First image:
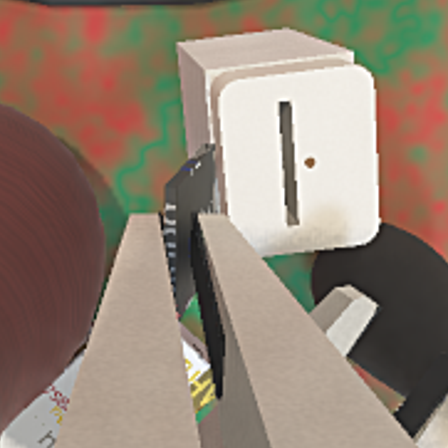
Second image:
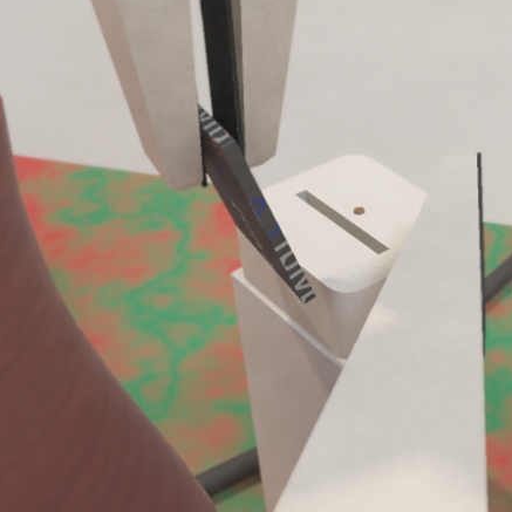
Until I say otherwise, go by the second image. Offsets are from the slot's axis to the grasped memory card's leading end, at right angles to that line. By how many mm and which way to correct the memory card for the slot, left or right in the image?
11.2 mm right

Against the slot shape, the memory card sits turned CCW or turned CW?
CW

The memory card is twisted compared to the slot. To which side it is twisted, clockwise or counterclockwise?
Clockwise

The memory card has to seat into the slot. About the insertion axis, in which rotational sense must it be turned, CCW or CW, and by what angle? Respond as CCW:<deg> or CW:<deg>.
CCW:7.1

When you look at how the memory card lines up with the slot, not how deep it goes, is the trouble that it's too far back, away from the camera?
No

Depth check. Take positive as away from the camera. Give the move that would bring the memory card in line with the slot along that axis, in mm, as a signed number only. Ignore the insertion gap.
+13.0

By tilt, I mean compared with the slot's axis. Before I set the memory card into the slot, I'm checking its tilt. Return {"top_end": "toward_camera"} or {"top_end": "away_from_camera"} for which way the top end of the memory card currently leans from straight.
{"top_end": "toward_camera"}

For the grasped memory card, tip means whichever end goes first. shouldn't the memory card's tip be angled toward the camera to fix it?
yes

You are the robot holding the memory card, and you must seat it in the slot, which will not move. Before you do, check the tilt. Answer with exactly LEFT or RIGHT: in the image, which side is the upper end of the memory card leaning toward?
LEFT

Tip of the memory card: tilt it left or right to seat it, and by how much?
Left by 15.3°
